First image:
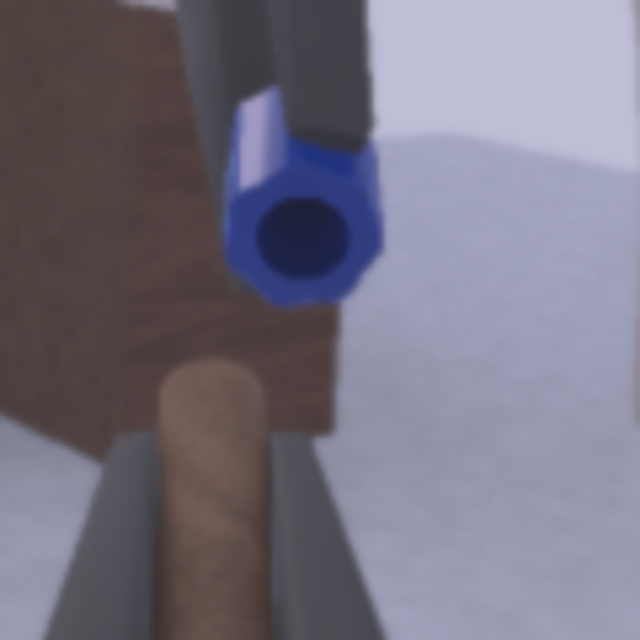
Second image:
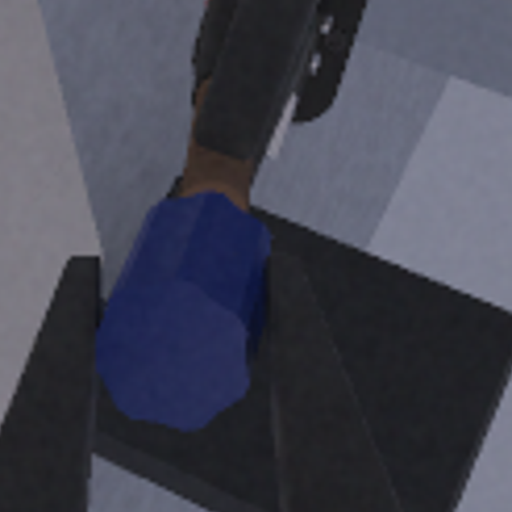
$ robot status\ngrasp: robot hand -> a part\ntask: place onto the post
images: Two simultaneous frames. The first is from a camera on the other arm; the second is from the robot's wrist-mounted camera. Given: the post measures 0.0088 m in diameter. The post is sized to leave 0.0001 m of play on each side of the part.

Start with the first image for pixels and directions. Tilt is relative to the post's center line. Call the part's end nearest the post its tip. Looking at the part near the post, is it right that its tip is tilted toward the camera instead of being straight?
Yes
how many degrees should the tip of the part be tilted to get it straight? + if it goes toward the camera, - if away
-6°
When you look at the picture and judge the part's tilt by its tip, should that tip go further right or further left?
The tip should go further right.
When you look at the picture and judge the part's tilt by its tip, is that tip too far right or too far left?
The tip is too far left.
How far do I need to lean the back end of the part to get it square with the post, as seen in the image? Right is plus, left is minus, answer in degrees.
-2°
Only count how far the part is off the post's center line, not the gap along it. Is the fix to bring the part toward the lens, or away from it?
Toward the lens, 2.1 mm.
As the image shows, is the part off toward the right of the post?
Yes
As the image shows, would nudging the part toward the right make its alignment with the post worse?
Yes
